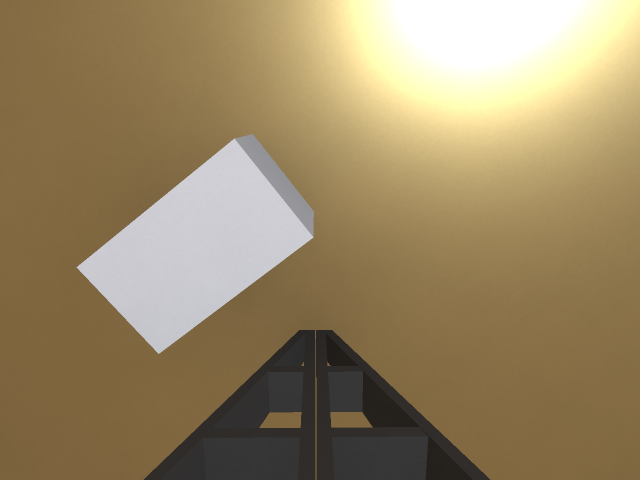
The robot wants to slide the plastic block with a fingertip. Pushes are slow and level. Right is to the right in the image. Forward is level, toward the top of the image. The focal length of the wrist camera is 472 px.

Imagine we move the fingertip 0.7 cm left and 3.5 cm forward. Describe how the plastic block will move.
It slides, and turns counterclockwise by about 40° (seen from above).
